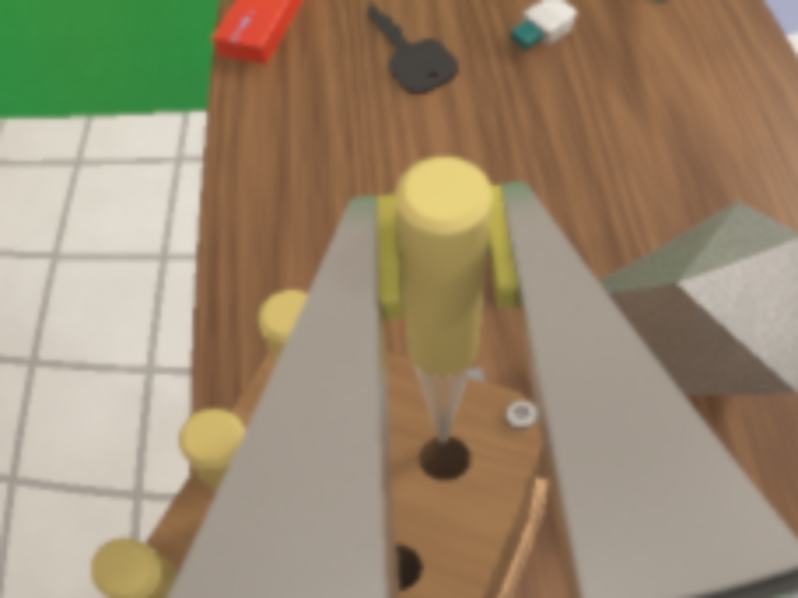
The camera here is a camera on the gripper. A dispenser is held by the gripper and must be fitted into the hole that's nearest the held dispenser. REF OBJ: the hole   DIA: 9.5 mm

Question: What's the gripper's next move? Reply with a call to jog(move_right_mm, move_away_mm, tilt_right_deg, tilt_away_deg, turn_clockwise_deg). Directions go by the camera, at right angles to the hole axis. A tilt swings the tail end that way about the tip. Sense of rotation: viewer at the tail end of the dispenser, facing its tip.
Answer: jog(0.0, -4.1, -2, 4, 0)

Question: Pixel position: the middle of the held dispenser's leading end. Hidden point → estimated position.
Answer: (442, 438)

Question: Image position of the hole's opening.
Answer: (444, 458)

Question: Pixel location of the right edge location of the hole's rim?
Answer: (471, 455)

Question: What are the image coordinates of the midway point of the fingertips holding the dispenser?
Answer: (439, 200)

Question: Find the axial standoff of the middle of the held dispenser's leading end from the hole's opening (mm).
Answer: 0.2 mm

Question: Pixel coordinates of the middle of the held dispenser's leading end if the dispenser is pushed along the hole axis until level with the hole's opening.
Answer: (442, 439)

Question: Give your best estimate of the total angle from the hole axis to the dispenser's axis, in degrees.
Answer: 5 deg
